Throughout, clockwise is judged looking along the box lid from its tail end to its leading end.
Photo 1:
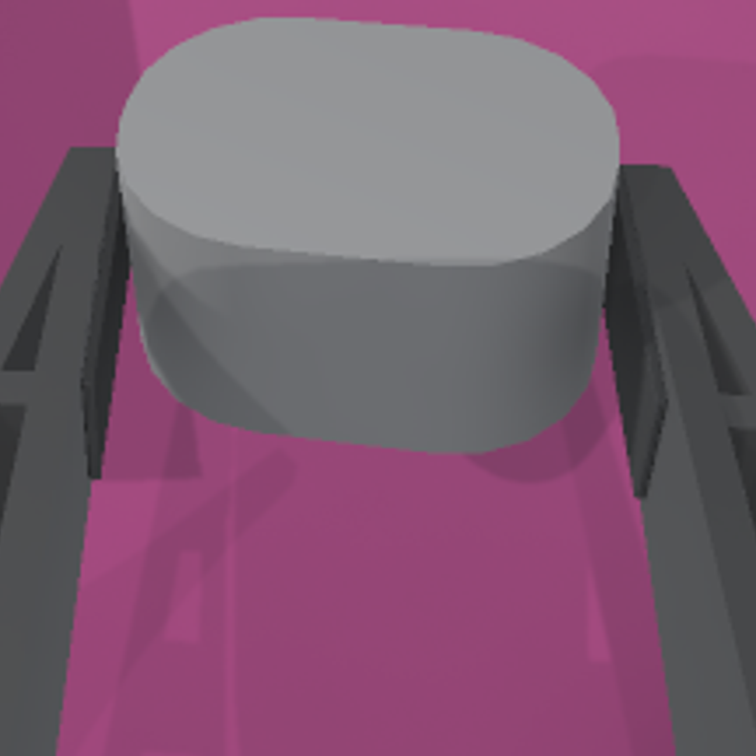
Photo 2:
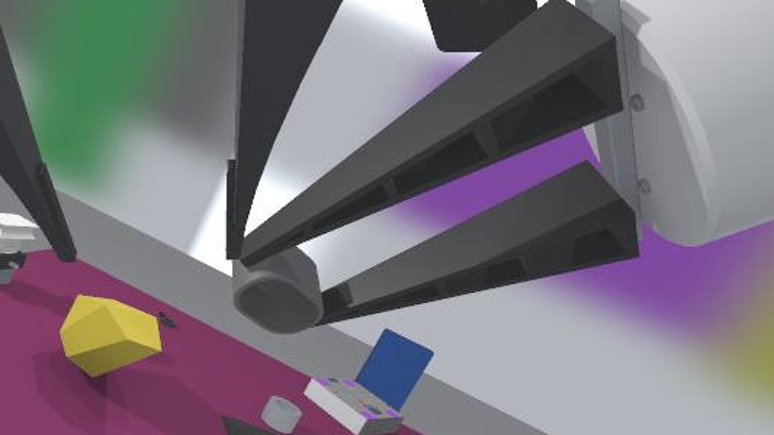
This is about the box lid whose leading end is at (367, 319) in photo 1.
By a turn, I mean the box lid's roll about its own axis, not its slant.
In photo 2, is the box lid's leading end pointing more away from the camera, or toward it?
toward

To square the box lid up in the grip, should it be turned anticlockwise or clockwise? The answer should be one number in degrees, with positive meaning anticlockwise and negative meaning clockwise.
+8
